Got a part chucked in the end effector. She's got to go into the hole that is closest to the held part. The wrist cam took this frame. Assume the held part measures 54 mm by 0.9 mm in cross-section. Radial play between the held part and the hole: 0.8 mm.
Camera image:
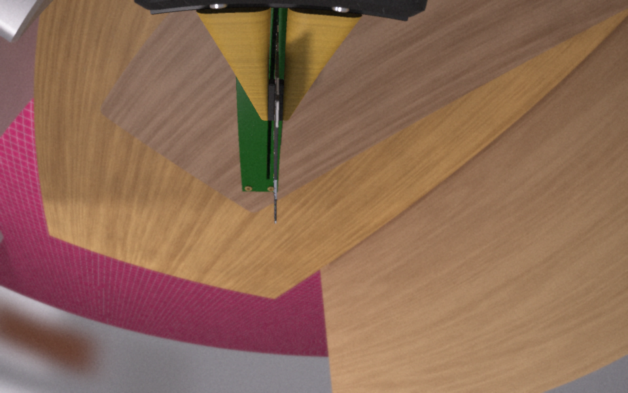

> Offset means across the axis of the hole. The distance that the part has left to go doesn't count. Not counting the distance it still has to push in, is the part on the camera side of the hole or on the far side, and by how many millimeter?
On the far side, 1.3 mm.
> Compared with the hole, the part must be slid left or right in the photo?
Left
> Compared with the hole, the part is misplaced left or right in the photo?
Right
